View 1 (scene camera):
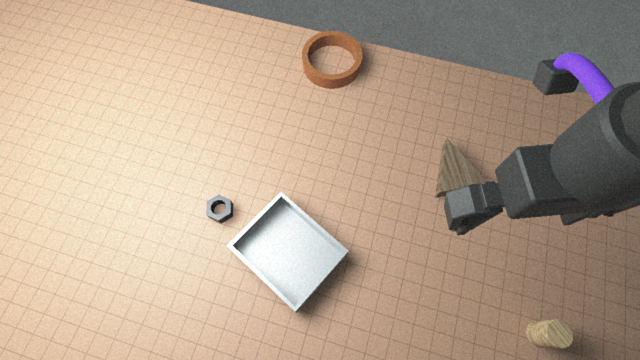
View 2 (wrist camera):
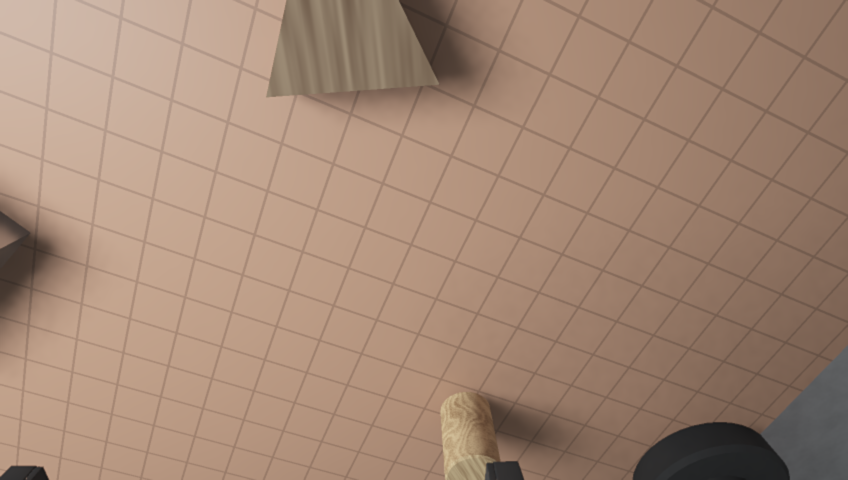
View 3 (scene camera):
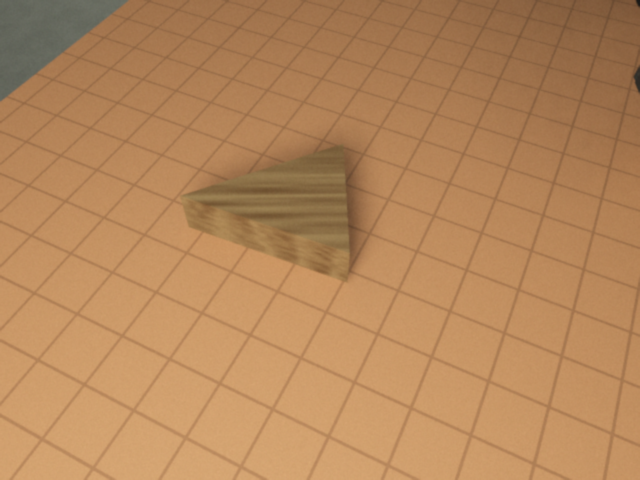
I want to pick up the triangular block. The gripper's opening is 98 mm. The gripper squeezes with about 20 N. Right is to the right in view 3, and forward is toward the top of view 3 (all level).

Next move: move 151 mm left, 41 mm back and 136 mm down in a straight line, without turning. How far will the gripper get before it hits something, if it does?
About 170 mm
